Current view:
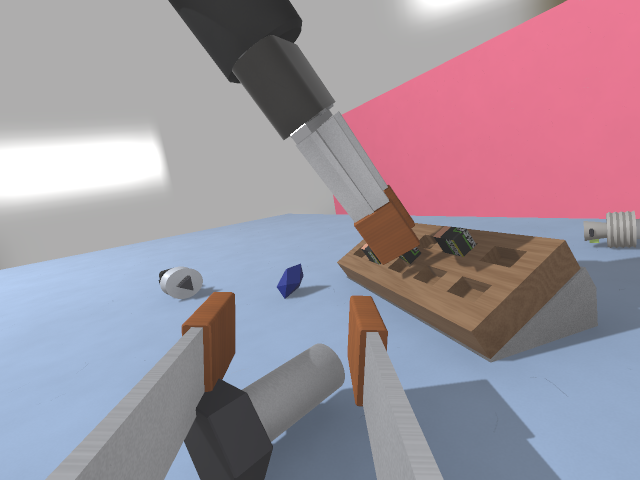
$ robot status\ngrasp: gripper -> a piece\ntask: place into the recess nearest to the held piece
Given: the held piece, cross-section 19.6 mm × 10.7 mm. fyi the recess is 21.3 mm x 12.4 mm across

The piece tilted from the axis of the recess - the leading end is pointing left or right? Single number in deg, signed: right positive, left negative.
4
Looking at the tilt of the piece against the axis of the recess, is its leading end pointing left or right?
Right
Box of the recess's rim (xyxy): [387, 256, 415, 273]
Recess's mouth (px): (401, 265)
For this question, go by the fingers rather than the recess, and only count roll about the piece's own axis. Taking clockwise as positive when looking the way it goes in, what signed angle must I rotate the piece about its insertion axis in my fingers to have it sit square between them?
23°
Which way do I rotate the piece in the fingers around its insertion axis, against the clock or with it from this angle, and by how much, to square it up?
With the clock, 23°
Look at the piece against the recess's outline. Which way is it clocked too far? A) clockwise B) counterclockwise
A
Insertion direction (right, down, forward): [0.59, 0.76, 0.26]
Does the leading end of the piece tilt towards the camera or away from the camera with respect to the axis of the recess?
Away
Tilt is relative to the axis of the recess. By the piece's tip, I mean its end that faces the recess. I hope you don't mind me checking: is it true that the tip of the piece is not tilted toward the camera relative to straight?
Yes
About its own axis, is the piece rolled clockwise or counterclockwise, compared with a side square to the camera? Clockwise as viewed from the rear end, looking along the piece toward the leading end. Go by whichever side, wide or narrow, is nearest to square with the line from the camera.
Counterclockwise
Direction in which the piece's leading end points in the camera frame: [0.65, 0.69, 0.33]
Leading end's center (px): (409, 255)
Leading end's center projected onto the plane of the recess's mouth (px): (411, 257)
